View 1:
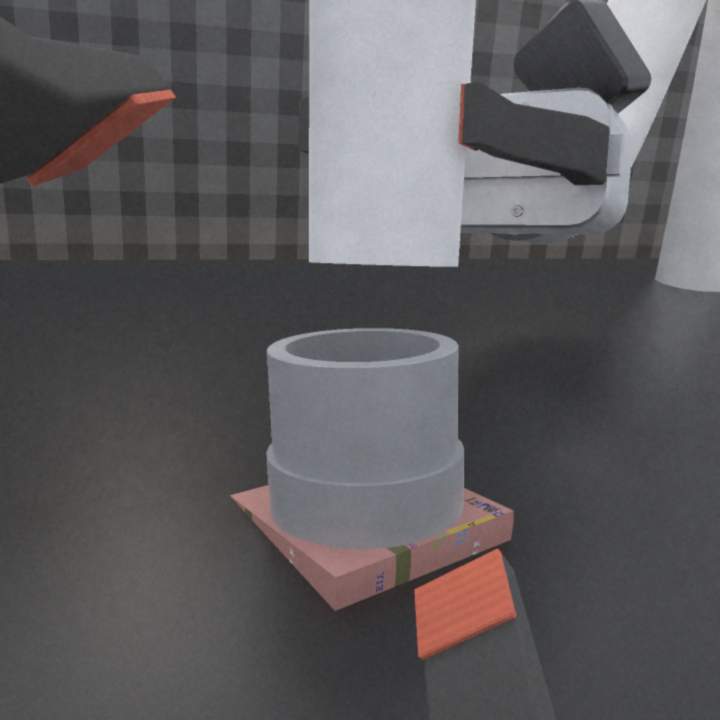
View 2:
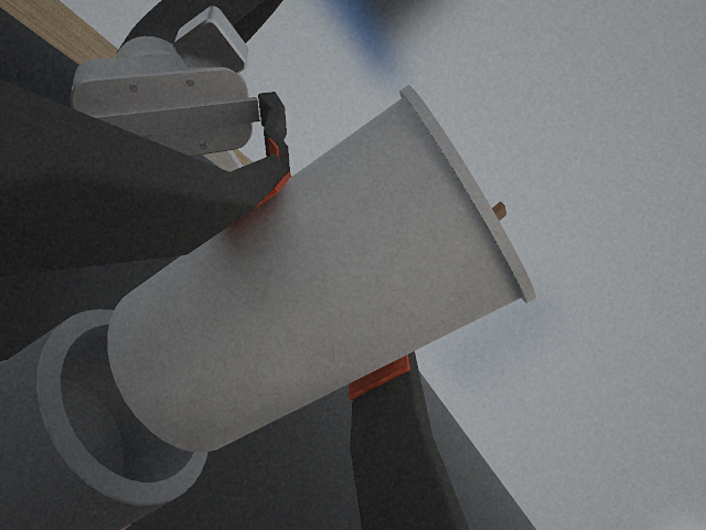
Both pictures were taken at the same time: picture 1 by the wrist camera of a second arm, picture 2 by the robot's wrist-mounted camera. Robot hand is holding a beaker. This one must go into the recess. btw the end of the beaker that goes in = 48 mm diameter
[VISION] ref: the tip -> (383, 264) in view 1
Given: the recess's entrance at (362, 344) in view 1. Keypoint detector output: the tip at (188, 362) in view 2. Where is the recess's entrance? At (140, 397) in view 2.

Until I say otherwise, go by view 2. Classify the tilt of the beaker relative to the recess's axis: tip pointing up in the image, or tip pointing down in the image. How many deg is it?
1° up
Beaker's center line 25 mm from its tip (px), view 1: (386, 185)
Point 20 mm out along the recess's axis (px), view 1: (360, 283)
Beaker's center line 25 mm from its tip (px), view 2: (260, 319)

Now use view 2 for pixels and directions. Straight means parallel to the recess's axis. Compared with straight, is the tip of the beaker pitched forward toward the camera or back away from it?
The tip is pitched back away from the camera.
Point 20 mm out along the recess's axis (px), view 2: (192, 364)
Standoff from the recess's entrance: 25 mm
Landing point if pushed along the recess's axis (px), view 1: (384, 340)
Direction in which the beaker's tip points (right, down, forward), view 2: [-0.83, 0.50, 0.24]

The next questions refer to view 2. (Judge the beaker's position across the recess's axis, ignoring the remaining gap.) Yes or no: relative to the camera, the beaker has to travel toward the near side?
No
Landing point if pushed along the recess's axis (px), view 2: (117, 406)

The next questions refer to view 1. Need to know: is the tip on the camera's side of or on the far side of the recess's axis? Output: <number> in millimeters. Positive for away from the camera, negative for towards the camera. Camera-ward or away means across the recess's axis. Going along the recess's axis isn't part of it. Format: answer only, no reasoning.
6

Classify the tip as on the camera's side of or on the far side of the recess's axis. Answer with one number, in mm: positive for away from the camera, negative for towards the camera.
6

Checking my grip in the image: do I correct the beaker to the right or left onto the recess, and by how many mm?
Left, 7 mm

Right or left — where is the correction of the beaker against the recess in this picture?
Left

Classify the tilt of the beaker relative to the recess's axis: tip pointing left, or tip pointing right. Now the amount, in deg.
3° left
